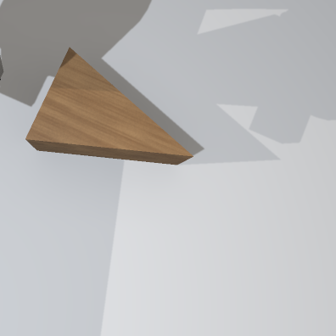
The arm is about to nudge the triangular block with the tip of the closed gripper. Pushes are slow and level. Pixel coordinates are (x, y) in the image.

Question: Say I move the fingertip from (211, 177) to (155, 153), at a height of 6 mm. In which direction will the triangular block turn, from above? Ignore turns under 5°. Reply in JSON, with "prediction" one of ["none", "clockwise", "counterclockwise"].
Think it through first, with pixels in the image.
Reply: In the image, it goes mostly left.
The center of mass is at (95, 121). Projected to the push's height, it's at (95, 126).
The push's line passes through the center of mass.
Pushing left, through the center of mass, slides it with almost no turn.
Answer: {"prediction": "none"}
